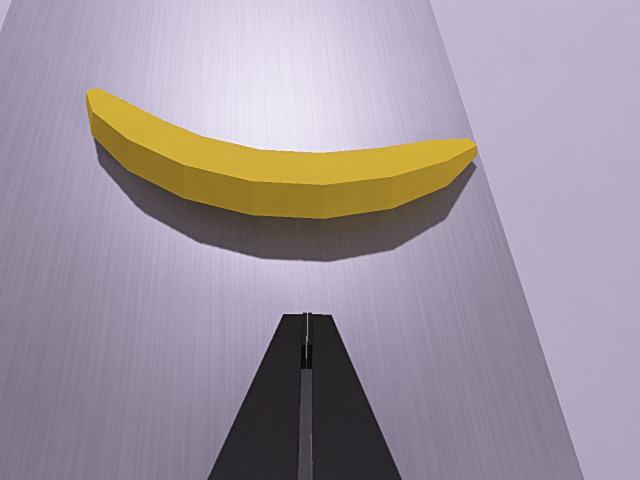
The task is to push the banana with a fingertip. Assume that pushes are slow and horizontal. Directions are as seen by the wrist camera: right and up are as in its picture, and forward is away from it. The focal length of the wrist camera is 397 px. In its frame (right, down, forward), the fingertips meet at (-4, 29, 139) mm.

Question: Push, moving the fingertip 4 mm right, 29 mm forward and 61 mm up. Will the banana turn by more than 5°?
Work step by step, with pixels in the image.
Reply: The push goes from (307, 324) to (318, 166).
In the image, it goes mostly up.
The center of mass is at (264, 165).
The push's line passes right of the center of mass.
Pushing up, right of the center of mass, turns it counterclockwise.
Answer: Yes.

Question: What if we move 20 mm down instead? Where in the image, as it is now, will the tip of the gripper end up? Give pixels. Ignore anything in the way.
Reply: (307, 381)

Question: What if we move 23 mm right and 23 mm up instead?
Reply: (372, 256)

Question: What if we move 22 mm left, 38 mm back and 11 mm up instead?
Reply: (216, 313)

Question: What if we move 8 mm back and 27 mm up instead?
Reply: (307, 248)
